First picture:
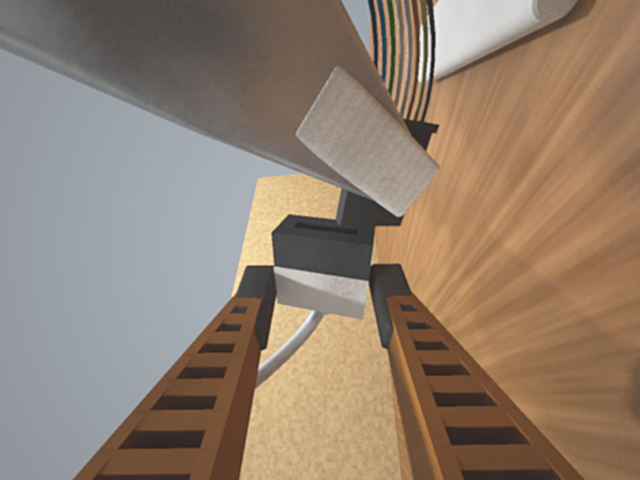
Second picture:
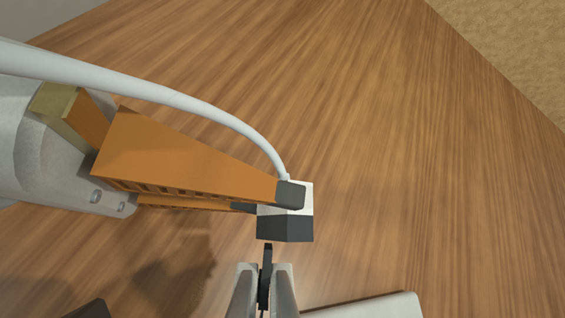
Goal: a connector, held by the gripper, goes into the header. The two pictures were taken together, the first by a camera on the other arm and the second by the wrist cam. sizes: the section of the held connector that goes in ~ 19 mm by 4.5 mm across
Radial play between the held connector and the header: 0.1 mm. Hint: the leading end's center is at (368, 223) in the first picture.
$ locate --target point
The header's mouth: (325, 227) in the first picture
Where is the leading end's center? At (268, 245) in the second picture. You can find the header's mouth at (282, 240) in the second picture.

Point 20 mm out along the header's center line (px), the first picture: (328, 159)
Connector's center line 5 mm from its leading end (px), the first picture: (372, 207)
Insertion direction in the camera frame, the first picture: [-0.02, 0.87, 0.49]
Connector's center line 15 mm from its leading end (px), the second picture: (265, 276)
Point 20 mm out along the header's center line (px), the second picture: (281, 285)
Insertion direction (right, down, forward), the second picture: [0.02, -0.96, 0.27]
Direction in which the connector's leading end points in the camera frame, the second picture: [0.08, -0.98, 0.16]
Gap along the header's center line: 3.4 mm
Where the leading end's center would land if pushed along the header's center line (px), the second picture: (268, 239)
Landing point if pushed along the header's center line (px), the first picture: (367, 234)
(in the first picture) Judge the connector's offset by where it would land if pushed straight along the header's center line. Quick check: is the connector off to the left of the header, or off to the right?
It's off to the right.
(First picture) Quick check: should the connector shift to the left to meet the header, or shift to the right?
It should shift to the left.
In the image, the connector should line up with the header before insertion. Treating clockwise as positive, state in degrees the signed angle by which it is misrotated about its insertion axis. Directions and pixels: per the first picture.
-29.6°
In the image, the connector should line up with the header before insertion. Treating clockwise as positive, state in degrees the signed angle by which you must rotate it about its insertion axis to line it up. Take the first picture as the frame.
+29.6°
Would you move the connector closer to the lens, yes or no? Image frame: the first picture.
No
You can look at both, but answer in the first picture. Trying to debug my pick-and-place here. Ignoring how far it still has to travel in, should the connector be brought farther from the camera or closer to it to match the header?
Farther
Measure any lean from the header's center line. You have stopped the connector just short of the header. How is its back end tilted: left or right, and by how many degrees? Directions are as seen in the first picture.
Right, 7.2°
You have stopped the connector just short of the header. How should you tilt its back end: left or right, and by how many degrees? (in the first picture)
Left, 7.2°
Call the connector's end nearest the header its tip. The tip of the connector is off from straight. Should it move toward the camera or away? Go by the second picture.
away
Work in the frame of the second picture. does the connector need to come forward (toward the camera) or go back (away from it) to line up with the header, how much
forward, 10.2 mm
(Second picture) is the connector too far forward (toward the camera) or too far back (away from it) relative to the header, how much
too far back, 10.2 mm
